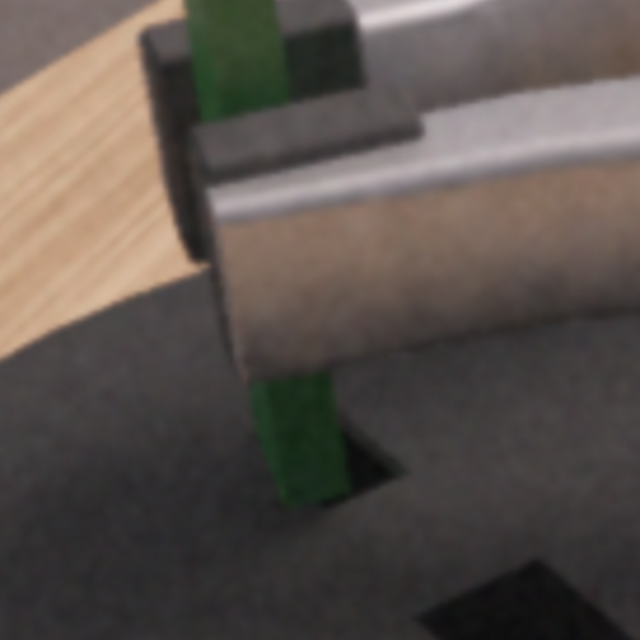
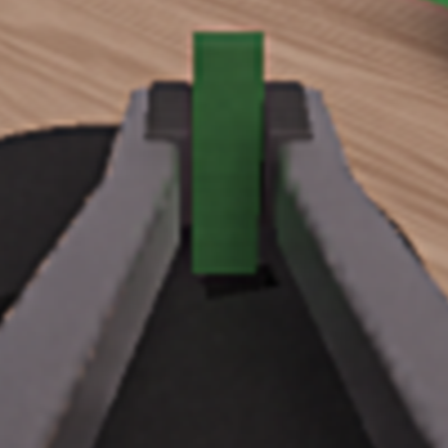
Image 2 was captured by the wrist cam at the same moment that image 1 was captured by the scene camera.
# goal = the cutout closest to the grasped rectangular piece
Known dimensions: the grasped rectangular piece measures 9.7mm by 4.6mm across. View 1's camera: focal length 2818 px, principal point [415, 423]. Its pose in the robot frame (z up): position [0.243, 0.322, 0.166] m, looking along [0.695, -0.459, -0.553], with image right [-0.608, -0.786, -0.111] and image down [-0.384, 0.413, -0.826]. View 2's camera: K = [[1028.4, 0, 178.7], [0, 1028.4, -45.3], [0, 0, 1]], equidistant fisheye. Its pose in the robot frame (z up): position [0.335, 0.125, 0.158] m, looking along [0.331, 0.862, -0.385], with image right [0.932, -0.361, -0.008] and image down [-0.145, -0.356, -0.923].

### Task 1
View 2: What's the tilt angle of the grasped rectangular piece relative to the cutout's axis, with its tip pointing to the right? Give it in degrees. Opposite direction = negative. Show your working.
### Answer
Tip at [224, 263]
30 mm back along its center line: [227, 99]
If it were straight, that would be at [227, 99]
The difference has a component of 0.0 px to the right
At about 7.14 px/mm, that's 0.0 / 7.14 = 0.0 mm
Its back end leans asin(0.0 / 30) = 0° that way
=> 0

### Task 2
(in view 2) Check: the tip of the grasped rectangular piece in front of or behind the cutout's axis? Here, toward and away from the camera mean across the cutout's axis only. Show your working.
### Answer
View 2: tip at [224, 263], cutout at [238, 278]
View 1: tip at [302, 463], cutout at [325, 453]
Let g be the gap along the axis, d the offset away from view 2's camera, and s the offset to the right in view 2
s ≈ -2.3 mm
In view 2 it looks 2.2 mm out along the axis: 0.76 g + 0.65 d + 0.01 s = 2.2
In view 1 it looks -1.7 mm across the axis (right is positive): -0.99 d - 0.12 s = -1.7
Solving: g = 1.2 mm, d = 2.0 mm
=> behind

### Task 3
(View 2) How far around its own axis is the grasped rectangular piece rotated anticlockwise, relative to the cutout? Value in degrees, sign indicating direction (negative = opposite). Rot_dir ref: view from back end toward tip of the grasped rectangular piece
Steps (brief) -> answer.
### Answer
Across its tip, its midline runs from [192, 263] to [255, 263]
Matched to the cutout, that would run from [193, 269] to [254, 258]
So it's rolled about 16° clockwise
=> -16

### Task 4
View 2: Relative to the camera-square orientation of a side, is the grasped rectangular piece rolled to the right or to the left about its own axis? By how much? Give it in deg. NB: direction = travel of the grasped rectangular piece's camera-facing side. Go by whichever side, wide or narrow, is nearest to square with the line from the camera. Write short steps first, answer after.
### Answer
Across its tip, its midline runs from [192, 263] to [255, 263]
Square to the camera, that would run from [192, 263] to [255, 264]
So it's rolled about 2° to the right
=> 2° right
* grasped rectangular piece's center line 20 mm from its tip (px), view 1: [262, 216]
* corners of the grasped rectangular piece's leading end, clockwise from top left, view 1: [256, 435], [317, 420], [350, 492], [286, 508]
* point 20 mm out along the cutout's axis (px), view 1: [287, 209]
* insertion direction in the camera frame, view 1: [0.11, 0.83, 0.55]
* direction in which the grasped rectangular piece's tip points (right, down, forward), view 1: [0.11, 0.83, 0.55]
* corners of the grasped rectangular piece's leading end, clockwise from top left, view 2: [192, 254], [254, 254], [256, 273], [192, 273]
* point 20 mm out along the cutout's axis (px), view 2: [242, 173]
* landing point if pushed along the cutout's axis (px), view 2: [224, 269]
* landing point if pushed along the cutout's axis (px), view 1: [304, 477]
